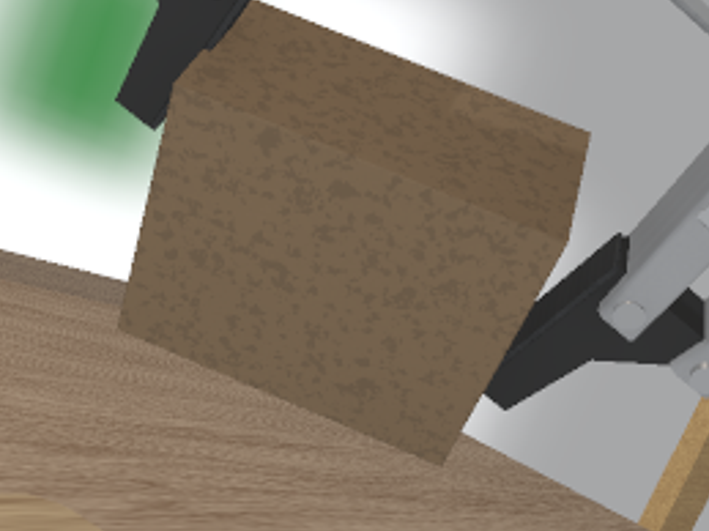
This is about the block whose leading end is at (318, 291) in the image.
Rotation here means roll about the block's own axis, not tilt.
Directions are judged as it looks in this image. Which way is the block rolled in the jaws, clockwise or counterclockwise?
counterclockwise
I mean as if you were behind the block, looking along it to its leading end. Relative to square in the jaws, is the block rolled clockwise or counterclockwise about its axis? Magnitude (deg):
19 degrees clockwise
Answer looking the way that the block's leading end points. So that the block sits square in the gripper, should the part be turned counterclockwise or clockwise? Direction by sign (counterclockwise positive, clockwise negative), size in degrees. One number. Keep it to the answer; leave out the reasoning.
19
